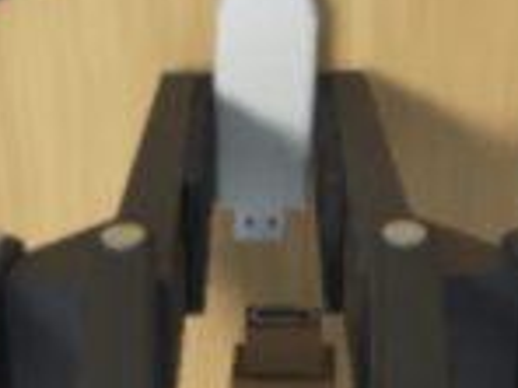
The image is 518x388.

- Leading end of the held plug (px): [260, 237]
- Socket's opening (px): [283, 315]
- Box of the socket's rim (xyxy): [254, 310, 312, 320]
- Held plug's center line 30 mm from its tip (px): [265, 57]
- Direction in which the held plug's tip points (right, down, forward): [-0.04, 0.95, 0.32]
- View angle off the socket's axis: 58°
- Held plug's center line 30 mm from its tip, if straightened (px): [258, 56]
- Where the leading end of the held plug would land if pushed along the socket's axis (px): [260, 274]
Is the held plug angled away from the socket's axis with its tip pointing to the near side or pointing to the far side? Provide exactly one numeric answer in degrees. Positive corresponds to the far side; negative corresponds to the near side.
0
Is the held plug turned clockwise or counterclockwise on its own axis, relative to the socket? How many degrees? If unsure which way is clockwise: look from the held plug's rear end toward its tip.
Hard to tell from this view: somewhere between 1° clockwise and 27° counterclockwise. I'd look again from closer, or from another side.
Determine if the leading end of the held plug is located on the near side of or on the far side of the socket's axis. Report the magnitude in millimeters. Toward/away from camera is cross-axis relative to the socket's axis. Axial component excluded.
Far side, 12 mm
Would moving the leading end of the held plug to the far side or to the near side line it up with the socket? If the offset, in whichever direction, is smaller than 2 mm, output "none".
Near side
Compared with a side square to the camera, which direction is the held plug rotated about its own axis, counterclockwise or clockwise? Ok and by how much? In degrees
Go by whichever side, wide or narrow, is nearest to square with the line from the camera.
Unclear from this view: probably between 17° clockwise and 11° counterclockwise. I'd look again from closer, or from another side.
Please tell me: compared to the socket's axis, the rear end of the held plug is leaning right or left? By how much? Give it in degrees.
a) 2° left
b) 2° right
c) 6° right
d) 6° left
b
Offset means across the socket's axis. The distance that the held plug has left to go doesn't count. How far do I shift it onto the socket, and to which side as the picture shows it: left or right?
4 mm to the right
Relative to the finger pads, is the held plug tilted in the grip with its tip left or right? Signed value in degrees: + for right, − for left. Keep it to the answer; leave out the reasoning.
-2
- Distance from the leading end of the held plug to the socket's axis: 13 mm
